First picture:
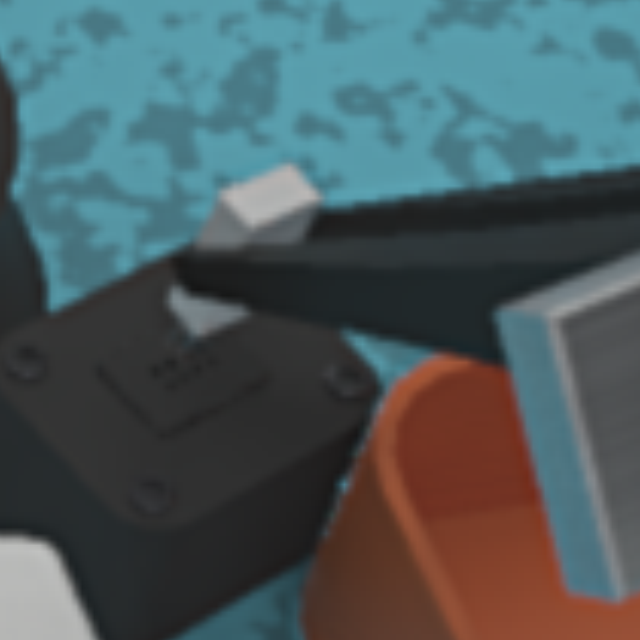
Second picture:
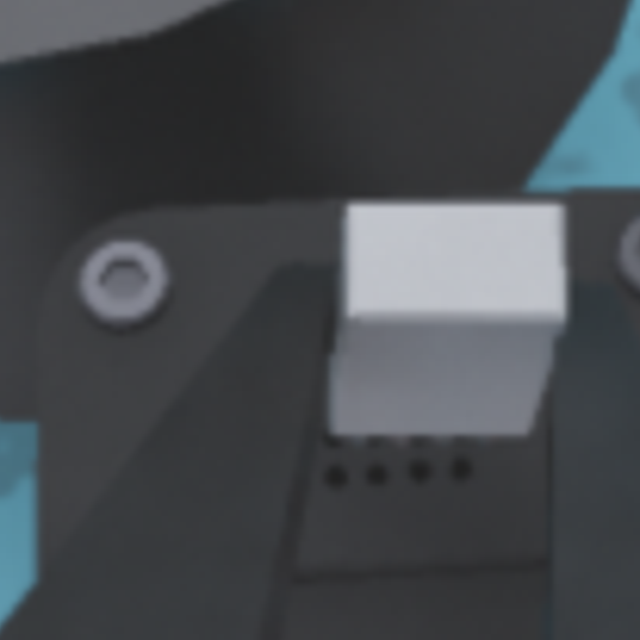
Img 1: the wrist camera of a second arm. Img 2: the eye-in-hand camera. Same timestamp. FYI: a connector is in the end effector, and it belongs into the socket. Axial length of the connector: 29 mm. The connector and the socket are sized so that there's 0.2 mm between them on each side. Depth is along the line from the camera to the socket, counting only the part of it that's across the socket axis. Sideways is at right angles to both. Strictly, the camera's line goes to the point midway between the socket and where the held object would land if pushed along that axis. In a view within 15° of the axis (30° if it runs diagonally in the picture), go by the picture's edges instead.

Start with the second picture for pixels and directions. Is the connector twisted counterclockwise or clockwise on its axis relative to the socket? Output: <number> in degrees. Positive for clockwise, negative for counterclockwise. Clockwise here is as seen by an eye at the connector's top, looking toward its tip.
2

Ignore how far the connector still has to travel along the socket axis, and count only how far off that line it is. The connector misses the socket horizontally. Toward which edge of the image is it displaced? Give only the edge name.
right

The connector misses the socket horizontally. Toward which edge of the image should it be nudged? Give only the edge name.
left

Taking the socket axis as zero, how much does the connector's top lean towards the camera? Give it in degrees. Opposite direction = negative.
5

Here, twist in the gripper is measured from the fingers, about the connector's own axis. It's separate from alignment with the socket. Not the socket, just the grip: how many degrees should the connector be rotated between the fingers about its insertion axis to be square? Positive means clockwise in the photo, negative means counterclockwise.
5°

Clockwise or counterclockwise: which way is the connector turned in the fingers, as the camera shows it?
counterclockwise

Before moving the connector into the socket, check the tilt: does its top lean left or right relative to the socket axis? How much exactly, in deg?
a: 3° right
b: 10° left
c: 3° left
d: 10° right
a

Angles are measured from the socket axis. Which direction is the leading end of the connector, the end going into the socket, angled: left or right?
left

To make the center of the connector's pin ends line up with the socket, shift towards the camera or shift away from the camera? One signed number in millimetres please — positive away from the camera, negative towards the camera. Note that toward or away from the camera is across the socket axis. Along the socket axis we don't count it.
-1
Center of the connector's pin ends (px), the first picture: [198, 337]
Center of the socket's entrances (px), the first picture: [185, 366]
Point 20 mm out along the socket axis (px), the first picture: [217, 264]
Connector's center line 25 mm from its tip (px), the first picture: [261, 215]
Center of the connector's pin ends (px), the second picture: [422, 417]
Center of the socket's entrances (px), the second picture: [397, 452]
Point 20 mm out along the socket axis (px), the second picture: [397, 320]
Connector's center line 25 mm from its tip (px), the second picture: [451, 282]
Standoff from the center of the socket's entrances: 4 mm
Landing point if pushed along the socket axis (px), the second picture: [421, 444]
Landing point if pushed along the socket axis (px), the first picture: [191, 359]
